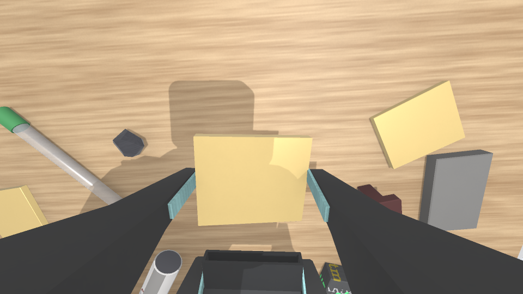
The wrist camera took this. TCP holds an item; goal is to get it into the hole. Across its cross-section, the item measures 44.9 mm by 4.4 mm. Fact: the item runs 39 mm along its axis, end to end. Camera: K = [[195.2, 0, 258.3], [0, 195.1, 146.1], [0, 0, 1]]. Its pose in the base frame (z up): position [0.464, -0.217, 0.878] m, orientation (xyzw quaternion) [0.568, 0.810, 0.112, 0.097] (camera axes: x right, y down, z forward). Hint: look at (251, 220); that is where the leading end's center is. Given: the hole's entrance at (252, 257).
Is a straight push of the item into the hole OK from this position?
Not yet. Tilt the item's back end 3 degrees left, pivoting on its leading end. Turn it 10 degrees clockwise, as seen from its back end. Move the item 2.3 mm away from the camera. Then guide it straight in.

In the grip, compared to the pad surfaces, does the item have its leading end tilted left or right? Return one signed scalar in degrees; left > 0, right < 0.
3

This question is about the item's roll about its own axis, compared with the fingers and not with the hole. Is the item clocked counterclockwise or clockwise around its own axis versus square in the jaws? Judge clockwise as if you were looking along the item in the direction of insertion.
counterclockwise

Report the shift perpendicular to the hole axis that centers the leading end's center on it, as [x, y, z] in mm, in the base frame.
[0.0, 0.0, -2.3]

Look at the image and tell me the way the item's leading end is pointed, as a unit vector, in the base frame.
[0.96, 0.29, 0.00]

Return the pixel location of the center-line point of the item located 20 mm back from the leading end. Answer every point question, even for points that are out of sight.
(253, 179)

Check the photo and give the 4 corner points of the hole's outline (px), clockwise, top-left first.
(207, 251), (298, 254), (300, 262), (204, 260)

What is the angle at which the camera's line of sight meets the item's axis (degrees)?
52

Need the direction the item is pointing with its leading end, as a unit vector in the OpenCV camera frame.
[-0.05, 0.95, 0.30]

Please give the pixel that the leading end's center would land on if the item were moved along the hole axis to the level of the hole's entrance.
(252, 261)

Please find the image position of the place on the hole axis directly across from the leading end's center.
(251, 217)
